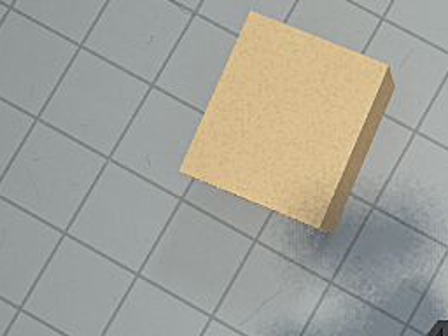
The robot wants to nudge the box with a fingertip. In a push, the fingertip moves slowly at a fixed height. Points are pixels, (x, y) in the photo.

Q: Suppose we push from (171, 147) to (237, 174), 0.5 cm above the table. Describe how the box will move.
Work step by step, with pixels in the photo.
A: In the photo, it goes mostly right.
The center of mass is at (292, 126). Projected to the push's height, it's at (298, 132).
The push's line passes below the center of mass.
Pushing right, below the center of mass, turns it counterclockwise.
Answer: It slides, and turns counterclockwise by about 25° (seen from above).
